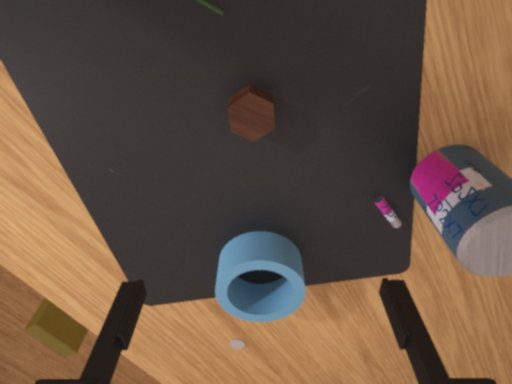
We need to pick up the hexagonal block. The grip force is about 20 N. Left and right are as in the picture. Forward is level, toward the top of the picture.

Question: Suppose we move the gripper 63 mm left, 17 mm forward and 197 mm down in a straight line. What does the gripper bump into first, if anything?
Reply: The hexagonal block
